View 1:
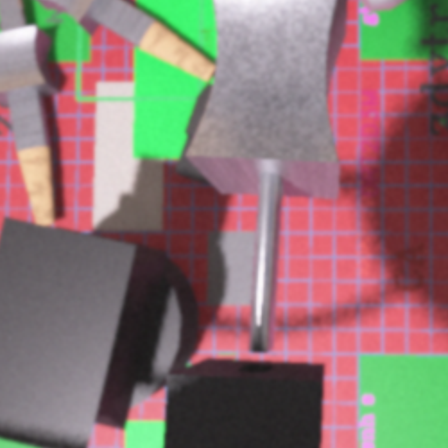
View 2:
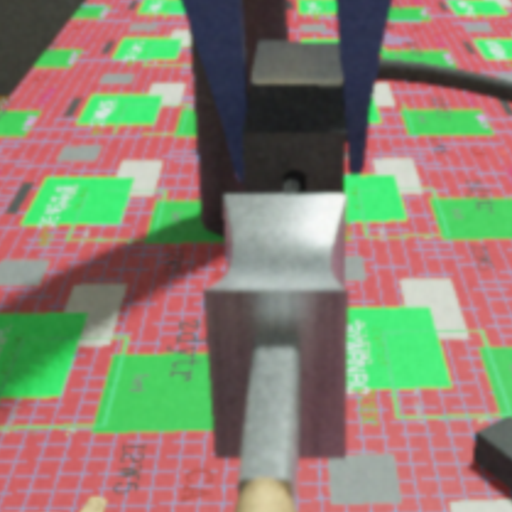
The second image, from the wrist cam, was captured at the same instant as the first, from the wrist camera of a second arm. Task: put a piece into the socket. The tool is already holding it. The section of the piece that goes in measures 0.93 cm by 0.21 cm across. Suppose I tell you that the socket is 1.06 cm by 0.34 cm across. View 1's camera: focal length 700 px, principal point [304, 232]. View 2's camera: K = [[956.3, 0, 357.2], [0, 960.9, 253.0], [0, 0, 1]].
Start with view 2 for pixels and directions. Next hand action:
It's lined up and straight, so guide it straight in.
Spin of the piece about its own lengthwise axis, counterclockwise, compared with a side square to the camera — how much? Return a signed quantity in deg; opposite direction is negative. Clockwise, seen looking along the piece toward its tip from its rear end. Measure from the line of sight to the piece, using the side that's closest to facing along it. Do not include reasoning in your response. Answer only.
+5
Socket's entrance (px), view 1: [257, 367]
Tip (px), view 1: [261, 350]
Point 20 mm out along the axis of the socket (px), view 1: [266, 187]
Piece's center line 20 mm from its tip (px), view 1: [272, 170]
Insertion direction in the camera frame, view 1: [-0.04, 0.99, -0.10]
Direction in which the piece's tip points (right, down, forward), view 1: [-0.06, 0.99, -0.10]
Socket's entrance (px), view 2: [295, 202]
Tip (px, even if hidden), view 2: [292, 207]
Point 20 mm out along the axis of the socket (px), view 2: [291, 272]
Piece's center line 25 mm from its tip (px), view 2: [284, 301]
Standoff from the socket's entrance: 1.9 mm
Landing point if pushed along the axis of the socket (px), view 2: [292, 201]
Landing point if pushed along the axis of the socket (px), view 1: [260, 368]
